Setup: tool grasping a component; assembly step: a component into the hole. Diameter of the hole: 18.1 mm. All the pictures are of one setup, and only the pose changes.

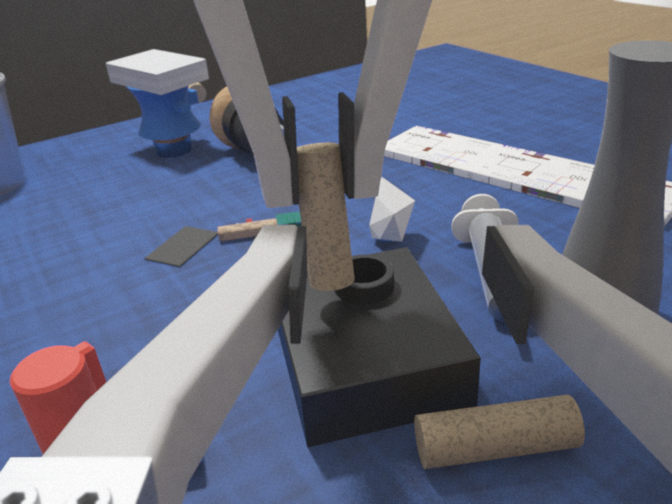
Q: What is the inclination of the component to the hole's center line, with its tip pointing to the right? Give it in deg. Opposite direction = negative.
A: 3

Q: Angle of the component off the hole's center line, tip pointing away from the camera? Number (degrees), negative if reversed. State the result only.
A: -11

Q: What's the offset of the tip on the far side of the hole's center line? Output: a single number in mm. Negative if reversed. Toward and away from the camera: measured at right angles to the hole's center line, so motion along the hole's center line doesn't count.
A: -11.2

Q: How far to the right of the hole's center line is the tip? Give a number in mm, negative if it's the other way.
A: -12.1

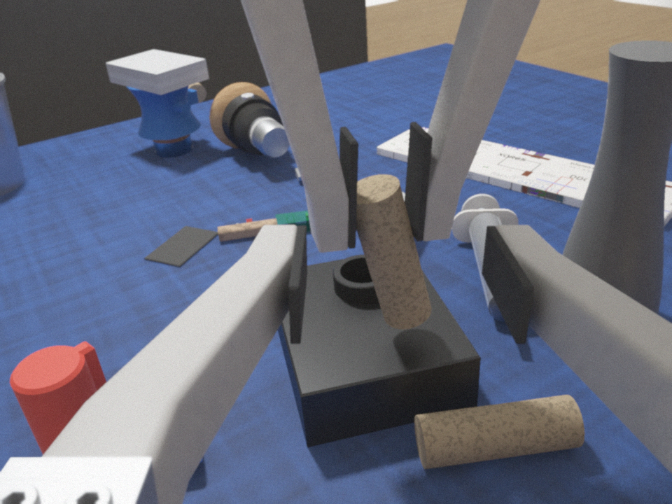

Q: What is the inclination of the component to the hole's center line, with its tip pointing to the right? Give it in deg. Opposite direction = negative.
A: 12

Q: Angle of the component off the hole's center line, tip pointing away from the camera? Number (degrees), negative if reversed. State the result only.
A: 3

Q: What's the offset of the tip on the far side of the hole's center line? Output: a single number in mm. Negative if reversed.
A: -30.1

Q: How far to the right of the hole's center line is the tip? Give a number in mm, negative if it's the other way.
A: 15.6

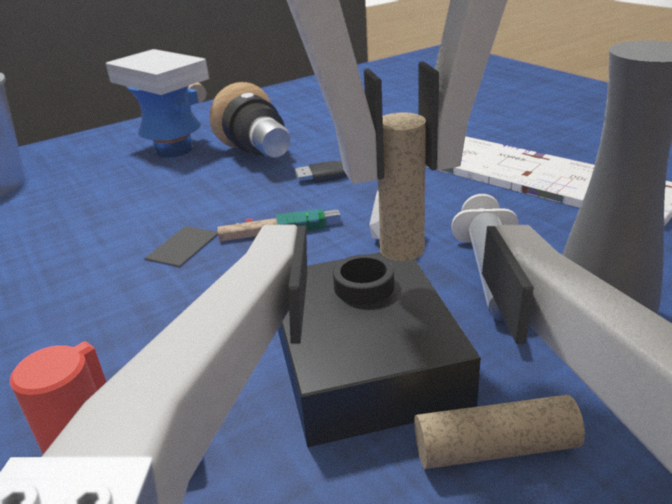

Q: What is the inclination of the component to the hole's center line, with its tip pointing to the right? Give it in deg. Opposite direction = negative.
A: 0

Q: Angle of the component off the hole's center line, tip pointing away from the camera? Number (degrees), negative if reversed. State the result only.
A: 0

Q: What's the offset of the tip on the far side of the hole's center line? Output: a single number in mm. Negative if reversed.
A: -1.8

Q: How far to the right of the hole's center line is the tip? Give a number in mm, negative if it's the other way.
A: 15.0

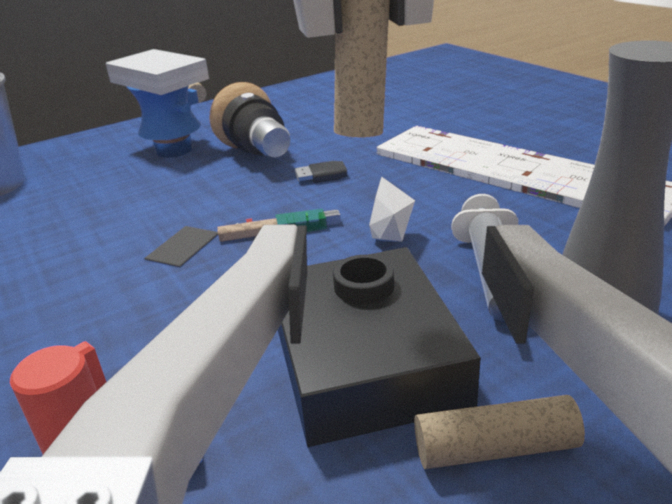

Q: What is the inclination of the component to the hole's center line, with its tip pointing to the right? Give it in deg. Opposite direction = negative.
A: -5

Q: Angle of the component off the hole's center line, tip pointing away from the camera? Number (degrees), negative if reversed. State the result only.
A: -8

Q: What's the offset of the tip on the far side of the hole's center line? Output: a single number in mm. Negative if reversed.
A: -2.4

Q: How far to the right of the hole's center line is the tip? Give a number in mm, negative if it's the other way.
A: 0.8

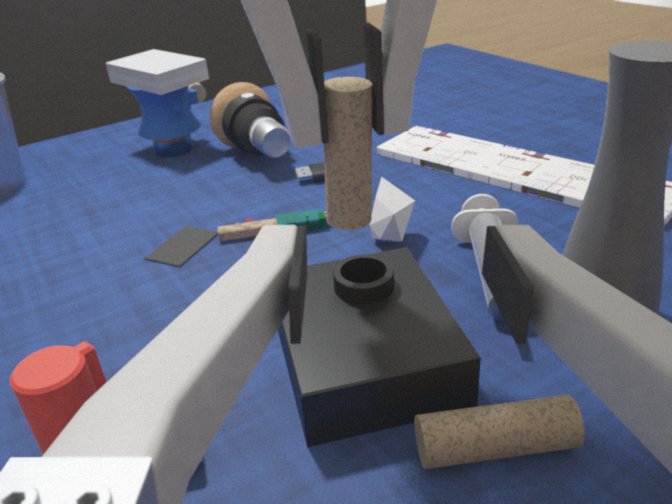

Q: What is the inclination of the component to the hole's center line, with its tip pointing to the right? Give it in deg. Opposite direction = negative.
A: -2

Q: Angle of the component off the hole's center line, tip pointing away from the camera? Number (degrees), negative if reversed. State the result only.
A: 0

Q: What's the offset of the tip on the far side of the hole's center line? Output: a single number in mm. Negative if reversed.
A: -0.3

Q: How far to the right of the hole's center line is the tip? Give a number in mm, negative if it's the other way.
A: -4.2
